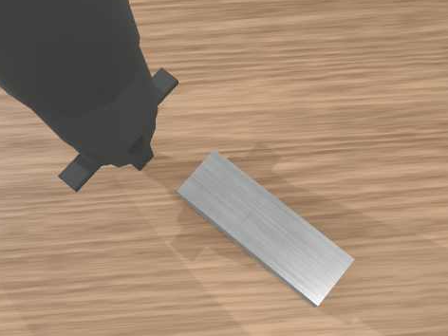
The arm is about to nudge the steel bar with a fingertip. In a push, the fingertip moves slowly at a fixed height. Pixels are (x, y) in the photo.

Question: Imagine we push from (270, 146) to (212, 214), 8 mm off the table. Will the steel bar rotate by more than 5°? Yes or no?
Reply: Yes
